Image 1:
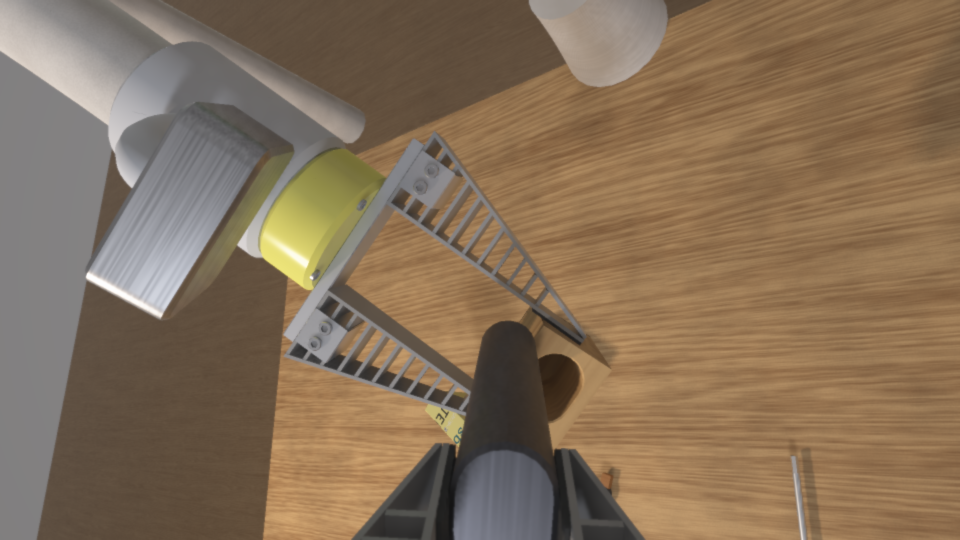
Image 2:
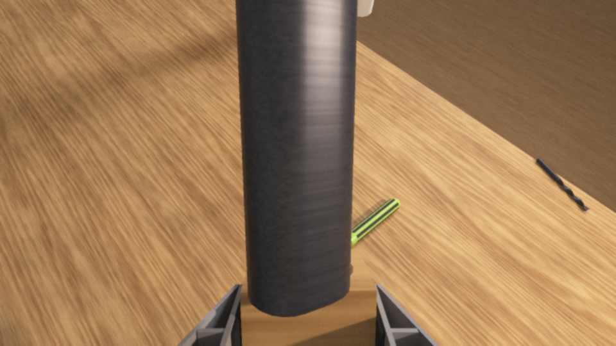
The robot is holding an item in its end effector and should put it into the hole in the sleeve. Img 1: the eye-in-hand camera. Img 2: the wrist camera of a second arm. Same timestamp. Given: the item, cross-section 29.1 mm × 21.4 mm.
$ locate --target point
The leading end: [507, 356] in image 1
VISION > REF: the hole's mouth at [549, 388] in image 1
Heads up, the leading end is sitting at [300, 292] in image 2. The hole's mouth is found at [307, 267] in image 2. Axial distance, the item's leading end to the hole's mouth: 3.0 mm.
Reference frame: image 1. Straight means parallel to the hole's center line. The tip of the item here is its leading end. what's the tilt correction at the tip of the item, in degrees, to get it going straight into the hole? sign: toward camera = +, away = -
+2°
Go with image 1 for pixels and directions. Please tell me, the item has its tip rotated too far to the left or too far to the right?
Too far to the right.
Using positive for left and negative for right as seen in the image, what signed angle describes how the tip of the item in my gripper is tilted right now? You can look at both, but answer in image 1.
-2°
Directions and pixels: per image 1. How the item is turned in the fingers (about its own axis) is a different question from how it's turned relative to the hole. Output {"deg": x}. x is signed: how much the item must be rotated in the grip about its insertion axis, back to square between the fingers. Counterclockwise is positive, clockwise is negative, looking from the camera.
{"deg": 2}
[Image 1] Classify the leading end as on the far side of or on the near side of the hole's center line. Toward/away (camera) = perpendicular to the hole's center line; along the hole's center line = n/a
near side
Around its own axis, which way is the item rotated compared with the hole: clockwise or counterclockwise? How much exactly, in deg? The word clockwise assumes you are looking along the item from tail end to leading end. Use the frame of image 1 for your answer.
30° counterclockwise
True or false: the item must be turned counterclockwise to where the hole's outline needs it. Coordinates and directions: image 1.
False
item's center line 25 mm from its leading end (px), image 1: [506, 376]
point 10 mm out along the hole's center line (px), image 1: [552, 397]
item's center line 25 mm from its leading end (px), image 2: [299, 205]
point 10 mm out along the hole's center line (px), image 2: [307, 239]
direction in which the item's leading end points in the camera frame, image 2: [0.00, 0.98, 0.22]
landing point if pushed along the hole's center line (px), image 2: [300, 301]
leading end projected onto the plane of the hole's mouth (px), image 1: [507, 353]
